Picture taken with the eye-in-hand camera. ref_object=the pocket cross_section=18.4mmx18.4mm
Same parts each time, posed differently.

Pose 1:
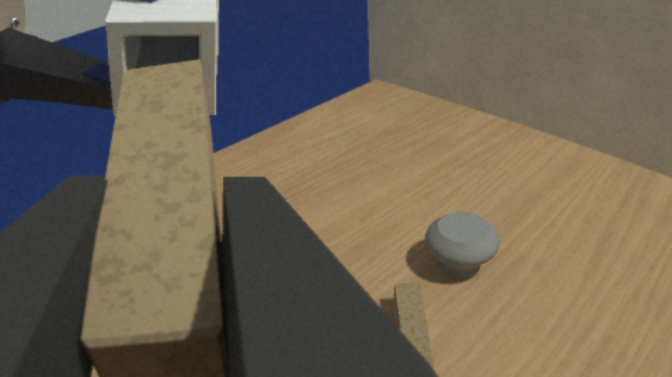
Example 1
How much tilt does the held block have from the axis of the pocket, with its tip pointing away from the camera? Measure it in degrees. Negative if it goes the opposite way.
1
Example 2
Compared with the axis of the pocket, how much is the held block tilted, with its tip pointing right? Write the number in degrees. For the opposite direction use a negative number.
-2
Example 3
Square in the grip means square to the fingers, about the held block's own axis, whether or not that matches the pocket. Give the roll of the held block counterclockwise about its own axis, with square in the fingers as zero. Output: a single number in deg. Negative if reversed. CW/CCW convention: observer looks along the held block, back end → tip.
8
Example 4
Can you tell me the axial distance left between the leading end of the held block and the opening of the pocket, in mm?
12.3 mm

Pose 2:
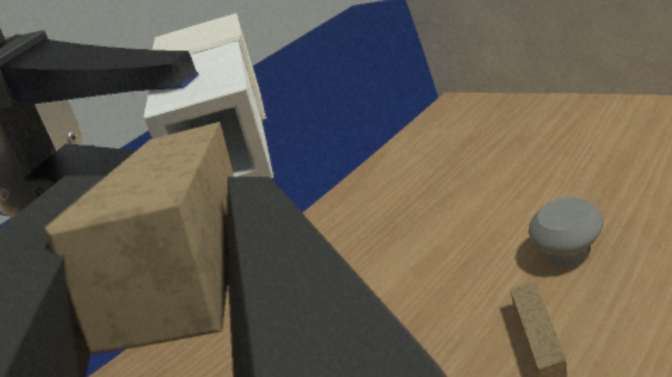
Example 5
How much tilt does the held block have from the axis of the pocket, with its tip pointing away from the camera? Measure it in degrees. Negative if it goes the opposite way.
19
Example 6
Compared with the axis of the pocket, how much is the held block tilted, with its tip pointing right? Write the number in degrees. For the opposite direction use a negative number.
5
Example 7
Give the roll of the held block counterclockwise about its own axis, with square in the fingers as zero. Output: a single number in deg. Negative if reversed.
15
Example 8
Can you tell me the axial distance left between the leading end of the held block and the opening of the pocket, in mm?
9.6 mm

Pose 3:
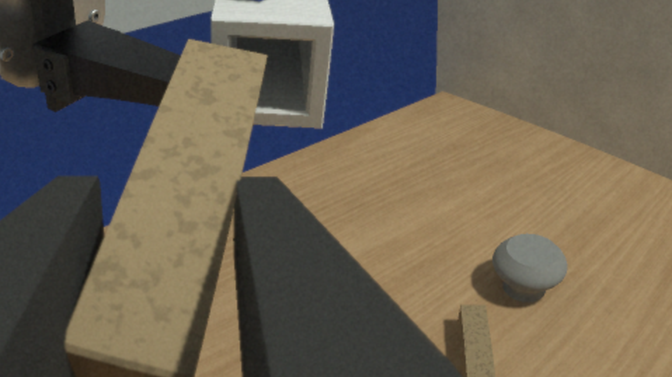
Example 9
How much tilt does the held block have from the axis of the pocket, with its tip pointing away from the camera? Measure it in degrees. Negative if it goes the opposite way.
-7
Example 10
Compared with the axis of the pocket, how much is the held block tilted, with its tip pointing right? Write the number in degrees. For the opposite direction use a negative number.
6
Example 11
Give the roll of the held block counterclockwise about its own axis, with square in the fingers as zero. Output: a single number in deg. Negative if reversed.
-6
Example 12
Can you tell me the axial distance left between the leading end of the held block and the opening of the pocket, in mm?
1.9 mm

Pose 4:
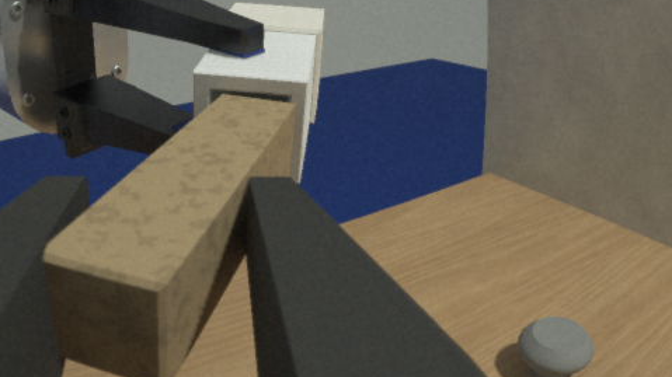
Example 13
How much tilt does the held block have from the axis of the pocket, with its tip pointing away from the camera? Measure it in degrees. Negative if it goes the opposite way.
4
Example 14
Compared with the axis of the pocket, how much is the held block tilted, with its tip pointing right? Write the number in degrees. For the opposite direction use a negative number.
8
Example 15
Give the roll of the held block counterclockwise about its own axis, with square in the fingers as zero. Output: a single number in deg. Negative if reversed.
-2
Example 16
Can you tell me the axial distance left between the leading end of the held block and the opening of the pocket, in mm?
1.9 mm

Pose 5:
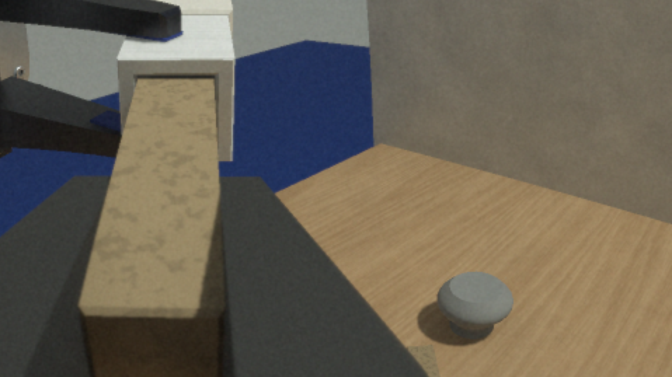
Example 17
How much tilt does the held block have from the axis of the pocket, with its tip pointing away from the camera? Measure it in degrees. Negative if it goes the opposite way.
0
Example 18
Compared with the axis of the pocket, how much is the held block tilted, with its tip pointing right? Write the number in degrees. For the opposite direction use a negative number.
0
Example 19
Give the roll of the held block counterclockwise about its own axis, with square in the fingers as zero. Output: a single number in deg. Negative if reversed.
0
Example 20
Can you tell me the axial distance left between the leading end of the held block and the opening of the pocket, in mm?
0.1 mm

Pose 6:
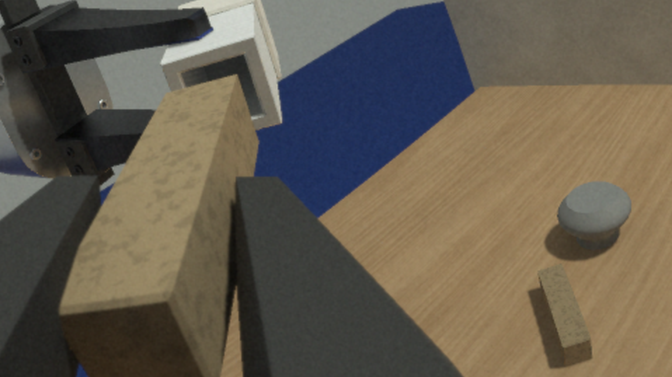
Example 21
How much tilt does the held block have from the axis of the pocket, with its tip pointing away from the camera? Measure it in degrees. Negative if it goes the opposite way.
0
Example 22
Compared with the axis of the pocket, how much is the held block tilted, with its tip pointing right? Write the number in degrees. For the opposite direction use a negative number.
5
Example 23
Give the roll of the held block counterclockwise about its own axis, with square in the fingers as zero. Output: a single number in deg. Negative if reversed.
19
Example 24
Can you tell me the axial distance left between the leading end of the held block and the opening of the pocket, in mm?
25.0 mm
